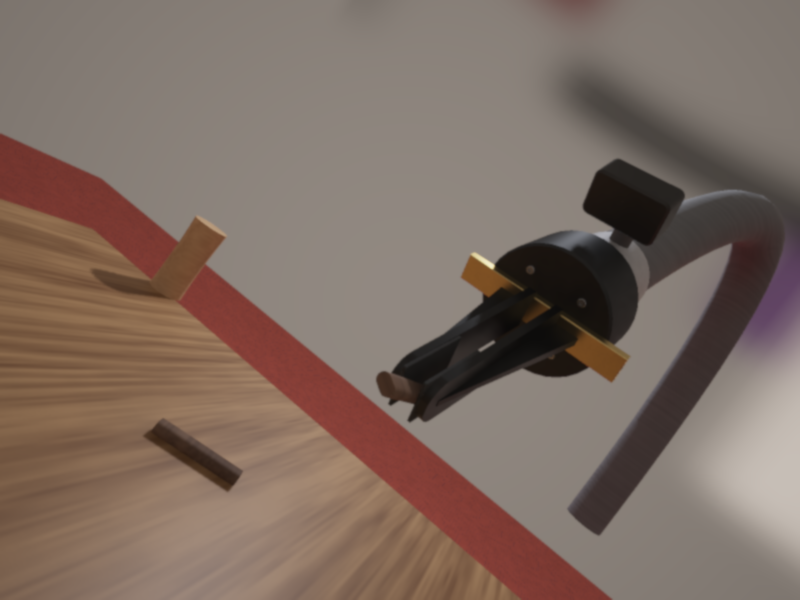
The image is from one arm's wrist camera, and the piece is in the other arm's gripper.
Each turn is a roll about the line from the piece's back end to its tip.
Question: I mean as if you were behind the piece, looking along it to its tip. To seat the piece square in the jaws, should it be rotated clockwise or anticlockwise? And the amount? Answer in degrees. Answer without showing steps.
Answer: 29° clockwise

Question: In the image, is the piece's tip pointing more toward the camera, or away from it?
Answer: toward

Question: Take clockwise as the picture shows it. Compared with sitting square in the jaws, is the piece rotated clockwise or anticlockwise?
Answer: clockwise

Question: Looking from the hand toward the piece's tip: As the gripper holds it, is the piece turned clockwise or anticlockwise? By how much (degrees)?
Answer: 29° anticlockwise
